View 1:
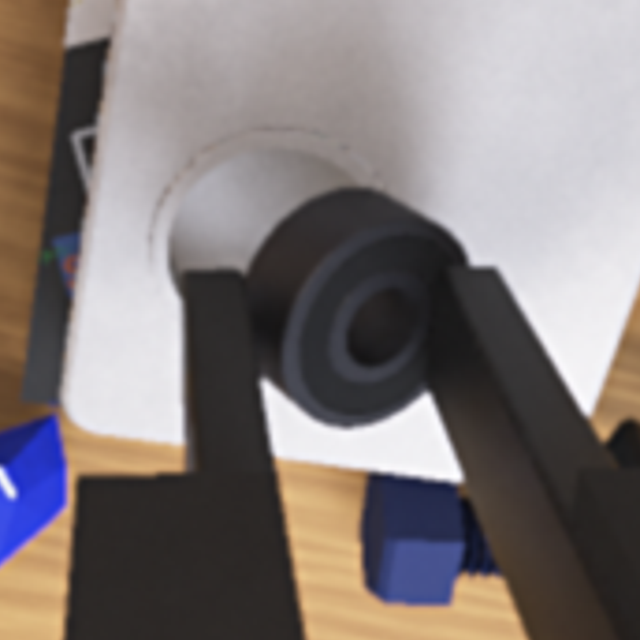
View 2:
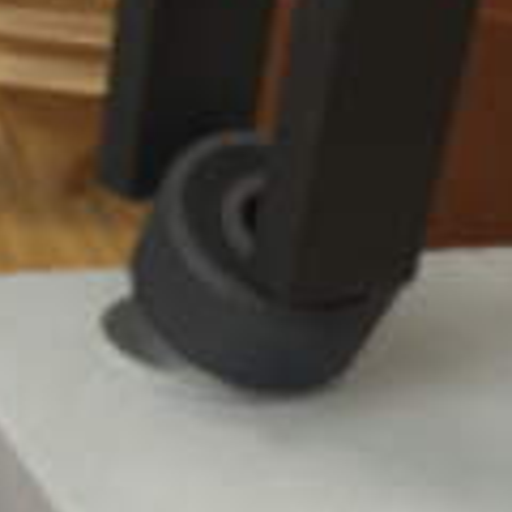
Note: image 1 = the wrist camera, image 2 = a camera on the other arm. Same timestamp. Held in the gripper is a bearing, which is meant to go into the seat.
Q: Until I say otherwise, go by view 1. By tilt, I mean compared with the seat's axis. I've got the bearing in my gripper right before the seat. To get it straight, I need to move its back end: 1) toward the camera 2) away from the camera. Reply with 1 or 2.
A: 1

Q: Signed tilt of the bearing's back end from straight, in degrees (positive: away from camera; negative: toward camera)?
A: +9°

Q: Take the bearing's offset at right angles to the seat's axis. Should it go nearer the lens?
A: Yes

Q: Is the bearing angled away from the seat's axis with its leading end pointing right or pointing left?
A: left

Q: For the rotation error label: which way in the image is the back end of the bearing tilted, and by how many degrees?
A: Right, 25°
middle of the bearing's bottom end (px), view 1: (331, 292)
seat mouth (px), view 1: (273, 252)
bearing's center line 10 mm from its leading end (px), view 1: (373, 321)
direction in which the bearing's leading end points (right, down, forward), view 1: [-0.45, -0.45, 0.78]
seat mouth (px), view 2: (220, 333)
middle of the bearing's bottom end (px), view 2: (247, 295)
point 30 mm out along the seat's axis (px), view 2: (260, 97)
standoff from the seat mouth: 8.4 mm
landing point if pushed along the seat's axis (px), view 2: (236, 359)
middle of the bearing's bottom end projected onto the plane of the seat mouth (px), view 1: (324, 268)

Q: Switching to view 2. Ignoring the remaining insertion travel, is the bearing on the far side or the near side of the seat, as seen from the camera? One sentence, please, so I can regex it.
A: It is on the near side.

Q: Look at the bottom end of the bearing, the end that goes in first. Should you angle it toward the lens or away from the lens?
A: toward

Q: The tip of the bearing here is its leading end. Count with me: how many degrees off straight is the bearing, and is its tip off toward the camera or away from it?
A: 22 degrees, away from the camera.
